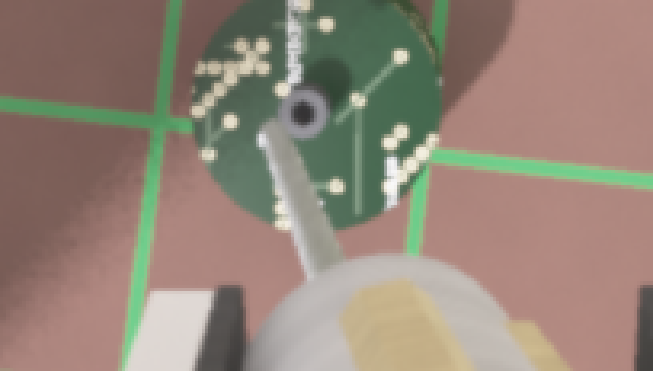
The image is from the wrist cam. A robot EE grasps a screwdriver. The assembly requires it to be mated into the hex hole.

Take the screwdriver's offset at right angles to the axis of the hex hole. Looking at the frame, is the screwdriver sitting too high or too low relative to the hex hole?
Too high
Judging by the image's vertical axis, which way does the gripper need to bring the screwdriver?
Down
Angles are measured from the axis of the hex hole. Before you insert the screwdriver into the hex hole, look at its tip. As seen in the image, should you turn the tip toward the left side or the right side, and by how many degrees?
The right side, 13.5 degrees
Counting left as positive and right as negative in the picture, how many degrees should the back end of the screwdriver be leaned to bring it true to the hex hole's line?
13.5°
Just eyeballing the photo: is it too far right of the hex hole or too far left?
It's too far left.
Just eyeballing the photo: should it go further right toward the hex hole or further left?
It should go further right.
